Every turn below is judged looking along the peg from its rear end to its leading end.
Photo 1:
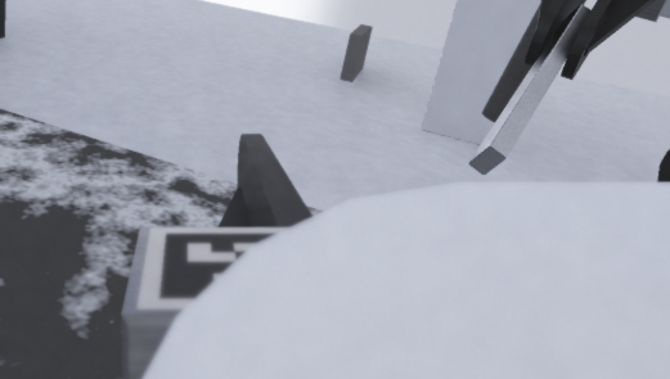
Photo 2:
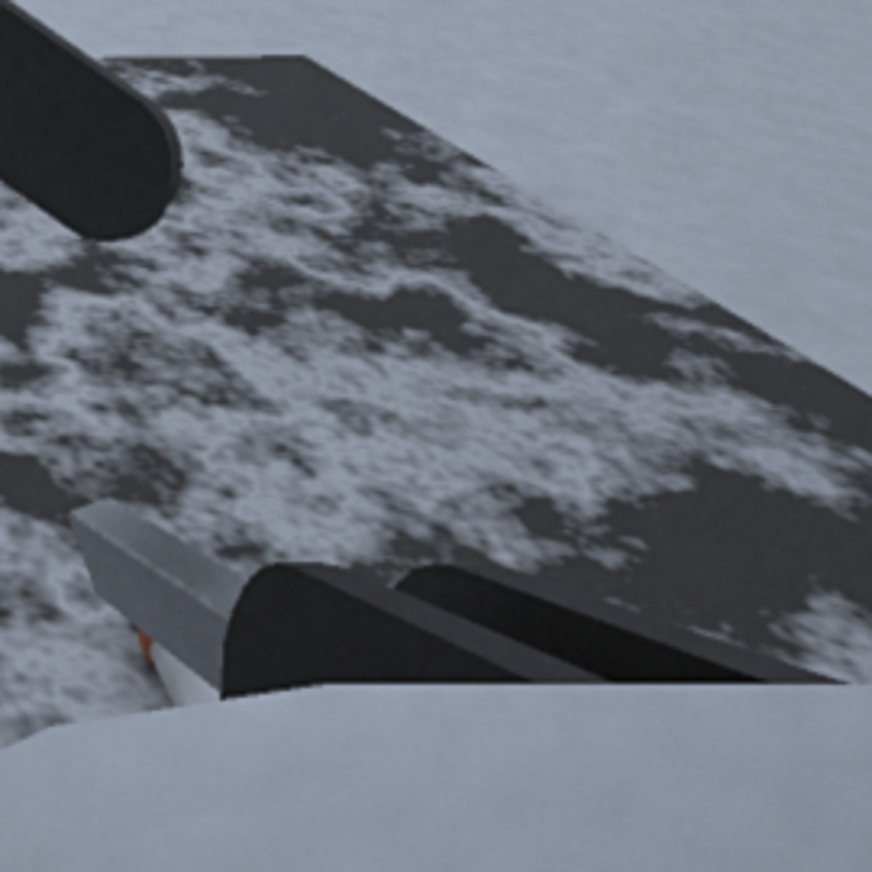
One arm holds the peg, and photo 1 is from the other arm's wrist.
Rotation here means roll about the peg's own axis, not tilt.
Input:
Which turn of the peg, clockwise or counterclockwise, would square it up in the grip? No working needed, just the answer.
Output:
clockwise
